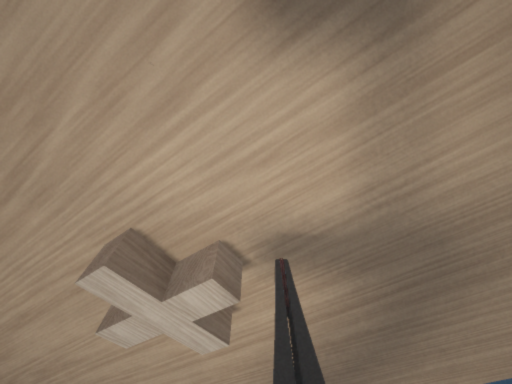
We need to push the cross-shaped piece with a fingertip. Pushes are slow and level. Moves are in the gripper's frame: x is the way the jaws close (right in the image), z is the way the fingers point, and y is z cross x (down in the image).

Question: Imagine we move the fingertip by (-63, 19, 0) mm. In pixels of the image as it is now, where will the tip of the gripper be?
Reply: (178, 286)

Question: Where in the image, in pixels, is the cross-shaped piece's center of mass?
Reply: (170, 297)

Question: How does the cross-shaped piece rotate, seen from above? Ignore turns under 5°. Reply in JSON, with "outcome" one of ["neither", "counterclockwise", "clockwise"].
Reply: {"outcome": "counterclockwise"}

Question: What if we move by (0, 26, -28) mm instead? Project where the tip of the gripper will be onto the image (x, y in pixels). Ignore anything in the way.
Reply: (284, 339)

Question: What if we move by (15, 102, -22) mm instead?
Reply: (299, 380)

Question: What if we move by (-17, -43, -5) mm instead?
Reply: (248, 207)

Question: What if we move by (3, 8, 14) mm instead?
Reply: (282, 254)
